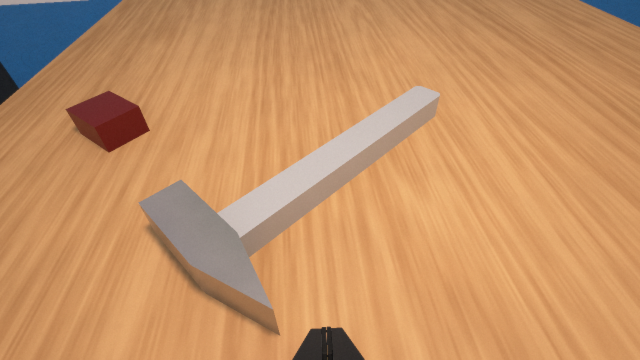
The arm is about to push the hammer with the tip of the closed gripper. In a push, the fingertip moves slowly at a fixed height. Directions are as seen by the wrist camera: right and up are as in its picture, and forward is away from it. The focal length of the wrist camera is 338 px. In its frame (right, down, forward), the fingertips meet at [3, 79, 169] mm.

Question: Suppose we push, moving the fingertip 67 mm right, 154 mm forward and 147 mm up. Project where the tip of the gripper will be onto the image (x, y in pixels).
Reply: [393, 108]

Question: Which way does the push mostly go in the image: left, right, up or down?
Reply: up

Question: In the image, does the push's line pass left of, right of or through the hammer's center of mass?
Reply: Right of it

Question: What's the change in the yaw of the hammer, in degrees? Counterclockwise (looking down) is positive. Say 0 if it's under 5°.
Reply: 9

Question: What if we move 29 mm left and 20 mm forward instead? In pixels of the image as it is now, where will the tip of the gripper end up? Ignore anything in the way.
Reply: [275, 319]

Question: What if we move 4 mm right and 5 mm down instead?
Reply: [335, 346]
